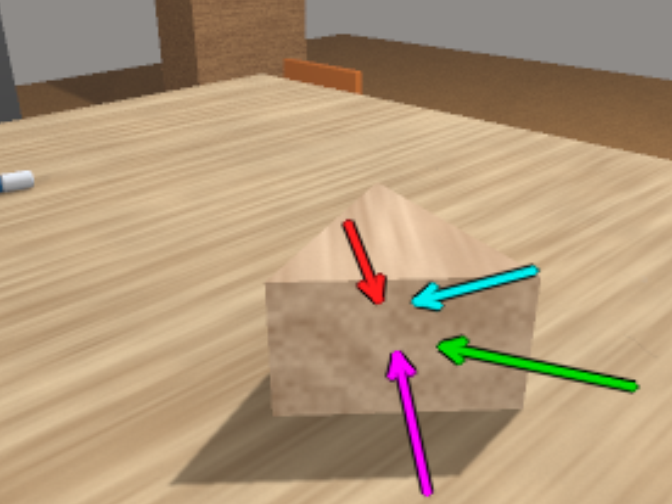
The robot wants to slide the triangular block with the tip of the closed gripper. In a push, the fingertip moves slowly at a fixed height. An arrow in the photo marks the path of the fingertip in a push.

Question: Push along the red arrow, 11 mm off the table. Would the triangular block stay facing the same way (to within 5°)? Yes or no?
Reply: No
